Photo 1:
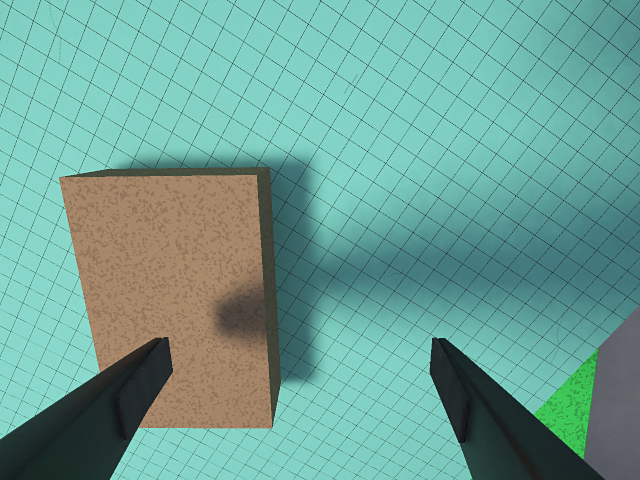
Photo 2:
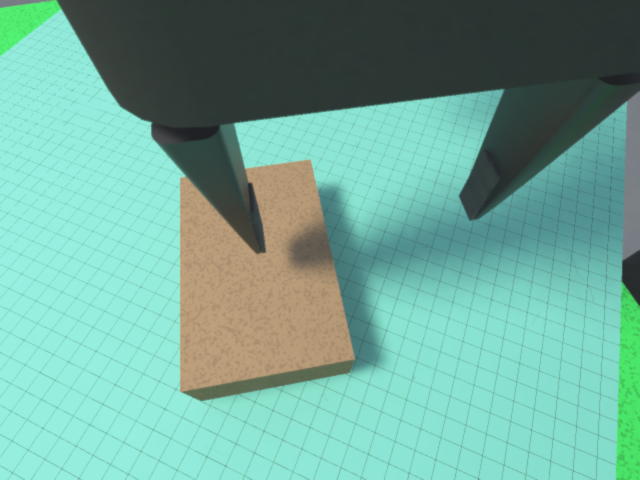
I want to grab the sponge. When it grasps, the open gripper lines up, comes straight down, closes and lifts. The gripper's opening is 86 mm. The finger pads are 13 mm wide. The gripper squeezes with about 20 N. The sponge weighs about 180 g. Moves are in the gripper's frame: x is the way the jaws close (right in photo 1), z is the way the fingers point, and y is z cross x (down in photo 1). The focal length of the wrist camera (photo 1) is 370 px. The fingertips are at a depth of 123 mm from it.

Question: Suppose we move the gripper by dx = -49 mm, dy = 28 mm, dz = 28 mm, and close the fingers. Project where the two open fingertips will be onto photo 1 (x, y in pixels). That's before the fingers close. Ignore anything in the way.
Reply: (94, 372) and (293, 373)

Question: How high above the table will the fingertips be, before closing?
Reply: 22 mm

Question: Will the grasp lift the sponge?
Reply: Yes

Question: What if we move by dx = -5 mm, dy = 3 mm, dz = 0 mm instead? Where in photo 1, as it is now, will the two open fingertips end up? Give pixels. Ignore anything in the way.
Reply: (156, 361) and (413, 362)

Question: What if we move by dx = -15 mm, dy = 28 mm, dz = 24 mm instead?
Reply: (168, 379) and (374, 380)
